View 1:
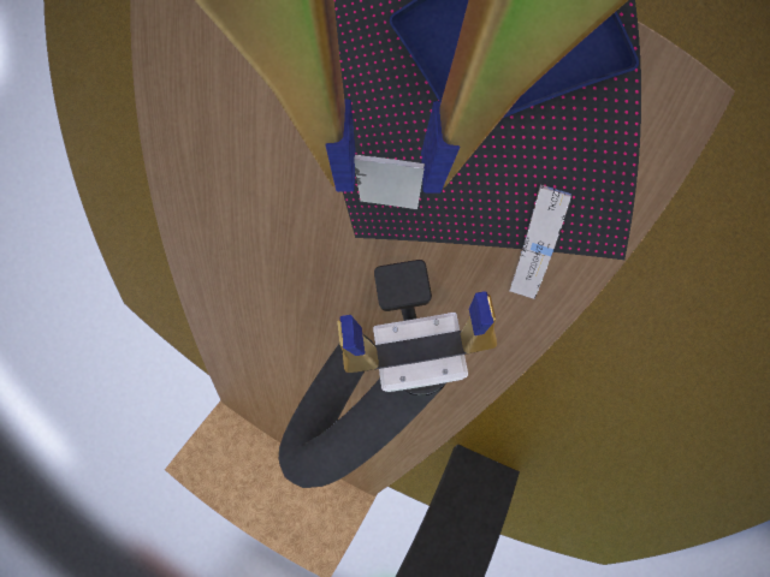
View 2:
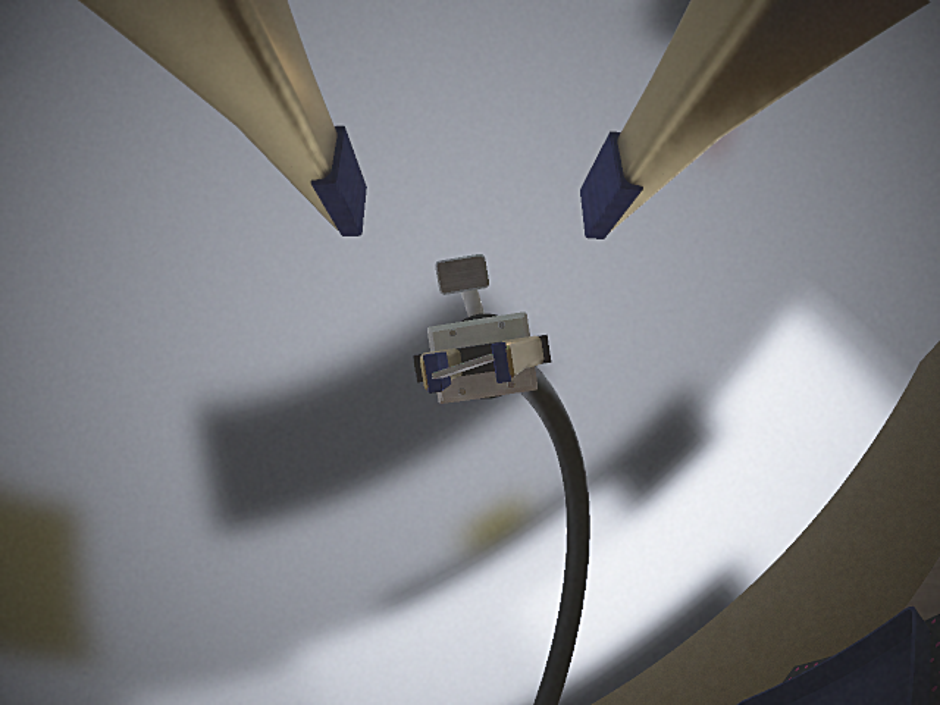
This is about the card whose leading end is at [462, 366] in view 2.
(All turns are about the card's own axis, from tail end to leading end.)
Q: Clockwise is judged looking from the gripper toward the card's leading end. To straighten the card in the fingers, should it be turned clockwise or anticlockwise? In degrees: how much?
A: 10° anticlockwise
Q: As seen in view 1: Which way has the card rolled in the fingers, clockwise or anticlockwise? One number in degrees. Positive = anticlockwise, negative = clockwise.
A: -10
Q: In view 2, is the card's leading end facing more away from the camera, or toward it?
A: Toward
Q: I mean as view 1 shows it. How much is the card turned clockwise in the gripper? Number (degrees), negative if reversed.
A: +10
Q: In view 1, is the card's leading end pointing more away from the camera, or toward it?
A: Away
